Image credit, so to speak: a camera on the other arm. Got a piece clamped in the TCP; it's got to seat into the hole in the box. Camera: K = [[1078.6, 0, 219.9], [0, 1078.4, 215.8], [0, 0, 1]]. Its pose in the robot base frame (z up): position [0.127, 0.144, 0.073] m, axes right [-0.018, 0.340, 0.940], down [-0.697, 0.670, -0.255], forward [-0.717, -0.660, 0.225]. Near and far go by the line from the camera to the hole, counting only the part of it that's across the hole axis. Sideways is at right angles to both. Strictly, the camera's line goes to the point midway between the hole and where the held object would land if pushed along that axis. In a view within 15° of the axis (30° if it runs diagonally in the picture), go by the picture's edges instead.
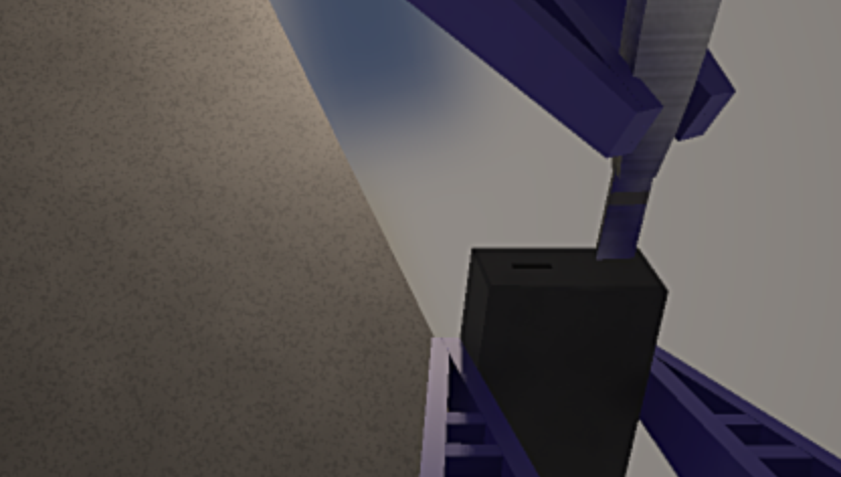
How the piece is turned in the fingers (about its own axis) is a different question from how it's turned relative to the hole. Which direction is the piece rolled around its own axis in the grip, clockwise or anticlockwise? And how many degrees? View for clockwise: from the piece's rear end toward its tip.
clockwise, 25°

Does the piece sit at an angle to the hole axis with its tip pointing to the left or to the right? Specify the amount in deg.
left, 1°

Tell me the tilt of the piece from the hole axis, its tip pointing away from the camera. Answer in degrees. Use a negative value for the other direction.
6

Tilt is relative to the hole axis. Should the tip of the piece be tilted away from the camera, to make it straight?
No

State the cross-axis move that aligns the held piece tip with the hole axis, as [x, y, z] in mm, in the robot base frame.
[-3.6, -13.1, -2.5]

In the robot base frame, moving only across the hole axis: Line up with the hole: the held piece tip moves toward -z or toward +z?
-z

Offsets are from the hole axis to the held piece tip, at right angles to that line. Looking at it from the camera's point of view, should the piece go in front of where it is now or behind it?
behind

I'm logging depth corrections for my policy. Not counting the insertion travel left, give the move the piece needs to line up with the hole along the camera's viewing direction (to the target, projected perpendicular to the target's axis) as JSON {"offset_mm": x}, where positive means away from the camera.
{"offset_mm": 9.0}

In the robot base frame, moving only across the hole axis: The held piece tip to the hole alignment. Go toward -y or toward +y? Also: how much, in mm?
-y, 13.1 mm

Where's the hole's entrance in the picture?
[531, 266]

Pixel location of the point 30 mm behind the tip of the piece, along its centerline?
[661, 51]

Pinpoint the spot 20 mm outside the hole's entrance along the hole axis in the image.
[552, 142]

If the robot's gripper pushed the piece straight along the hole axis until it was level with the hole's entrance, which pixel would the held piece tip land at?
[603, 311]
